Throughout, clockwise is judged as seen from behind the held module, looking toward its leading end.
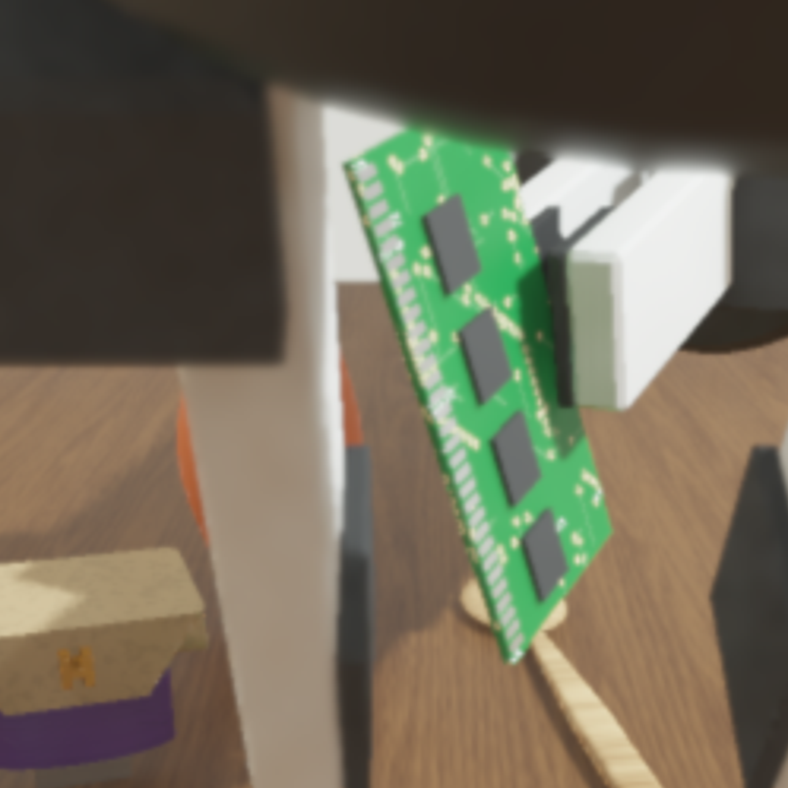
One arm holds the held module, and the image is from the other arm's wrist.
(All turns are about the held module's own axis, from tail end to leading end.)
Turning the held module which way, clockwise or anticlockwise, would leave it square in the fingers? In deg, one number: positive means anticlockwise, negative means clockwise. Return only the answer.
13

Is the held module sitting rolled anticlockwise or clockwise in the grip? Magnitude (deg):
13° clockwise
